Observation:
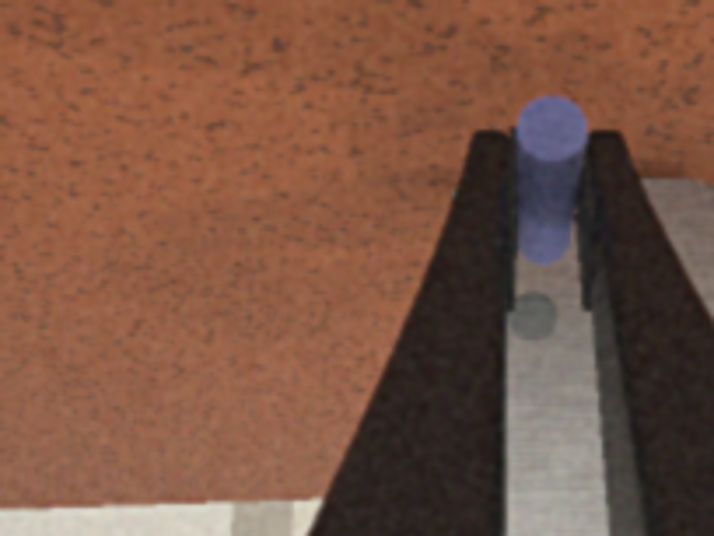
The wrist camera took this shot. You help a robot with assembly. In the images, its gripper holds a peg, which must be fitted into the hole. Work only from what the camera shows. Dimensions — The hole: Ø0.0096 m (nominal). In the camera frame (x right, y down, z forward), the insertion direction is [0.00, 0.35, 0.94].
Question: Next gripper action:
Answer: Shift the peg 1 mm left and 8 mm toward the bottom of the picture. Then slide it straight in.

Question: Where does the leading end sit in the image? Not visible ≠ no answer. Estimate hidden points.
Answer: [543, 238]

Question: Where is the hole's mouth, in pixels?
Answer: [532, 316]

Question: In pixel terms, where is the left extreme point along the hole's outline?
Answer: [507, 316]

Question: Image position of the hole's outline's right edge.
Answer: [557, 316]

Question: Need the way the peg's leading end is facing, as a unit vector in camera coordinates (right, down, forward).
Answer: [0.00, 0.35, 0.94]

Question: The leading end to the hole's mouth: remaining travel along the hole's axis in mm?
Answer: Can't tell exactly when looking along the axis: probably 13 to 37 mm. A side view would settle it.

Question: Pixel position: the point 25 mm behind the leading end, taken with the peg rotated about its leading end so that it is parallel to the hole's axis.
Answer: [547, 191]

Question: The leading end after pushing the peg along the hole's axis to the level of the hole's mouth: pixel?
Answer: [540, 277]
